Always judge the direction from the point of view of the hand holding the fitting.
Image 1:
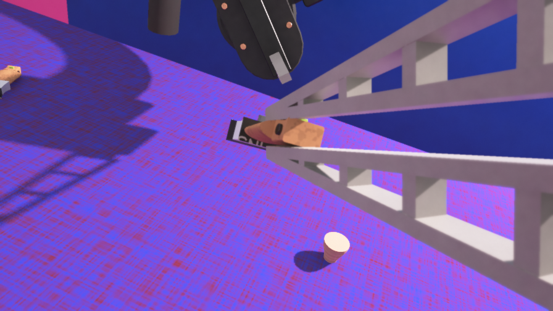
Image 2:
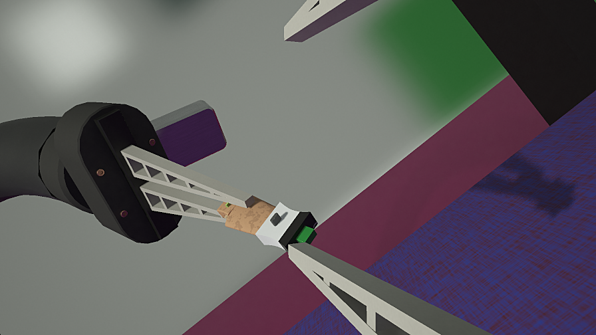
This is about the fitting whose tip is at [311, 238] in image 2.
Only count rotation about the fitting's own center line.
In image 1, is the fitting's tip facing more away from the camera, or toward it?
Away
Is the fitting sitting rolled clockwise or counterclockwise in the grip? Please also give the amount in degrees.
Clockwise, 16 degrees
